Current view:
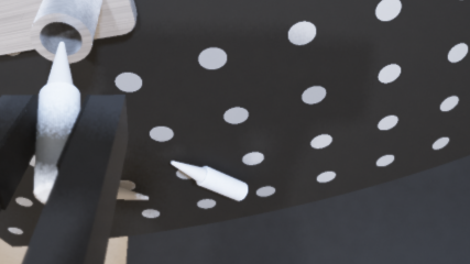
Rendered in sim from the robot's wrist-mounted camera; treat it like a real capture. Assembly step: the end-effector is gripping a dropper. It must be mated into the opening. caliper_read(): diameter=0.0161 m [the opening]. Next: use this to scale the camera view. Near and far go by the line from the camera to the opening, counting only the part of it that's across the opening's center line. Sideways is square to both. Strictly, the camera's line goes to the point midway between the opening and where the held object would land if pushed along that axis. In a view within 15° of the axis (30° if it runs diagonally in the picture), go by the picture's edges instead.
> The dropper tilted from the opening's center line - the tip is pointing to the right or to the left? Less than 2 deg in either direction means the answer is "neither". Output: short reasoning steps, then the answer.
Tip at (61, 43)
30 mm back along its center line: (59, 107)
If it were straight, that would be at (43, 104)
The difference has a component of 15.9 px to the right
At about 3.17 px/mm, that's 15.9 / 3.17 = 5.0 mm
Its back end leans asin(5.0 / 30) = 10° that way, so its tip points to the left
=> left
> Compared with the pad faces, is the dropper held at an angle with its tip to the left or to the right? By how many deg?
9 deg left
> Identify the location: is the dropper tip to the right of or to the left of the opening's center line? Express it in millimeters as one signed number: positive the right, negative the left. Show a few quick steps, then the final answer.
Tip at (61, 43), opening at (60, 39)
Gap along the axis ≈ 1.7 mm
Pushed straight in, it lands at (62, 40)
Its miss has a component of 2.4 px to the right
Scale that way ≈ 2.7 px/mm
Offset = 2.4 / 2.7 = 0.9 mm
=> 0.9
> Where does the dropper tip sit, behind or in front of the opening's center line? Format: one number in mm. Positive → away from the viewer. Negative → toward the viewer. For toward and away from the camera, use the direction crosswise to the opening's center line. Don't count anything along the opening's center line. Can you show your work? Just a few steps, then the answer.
Tip at (61, 43), opening at (60, 39)
Gap along the axis ≈ 1.7 mm
Pushed straight in, it lands at (62, 40)
Its miss has a component of 0.7 px away from the viewer
Scale that way ≈ 2.07 px/mm
Offset = 0.7 / 2.07 = 0.3 mm
=> 0.3
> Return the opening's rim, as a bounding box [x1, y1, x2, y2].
[39, 21, 82, 56]
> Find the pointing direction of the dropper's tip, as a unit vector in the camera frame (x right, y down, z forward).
[-0.13, -0.72, 0.68]
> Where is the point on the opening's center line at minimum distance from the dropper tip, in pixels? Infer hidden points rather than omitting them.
(59, 42)
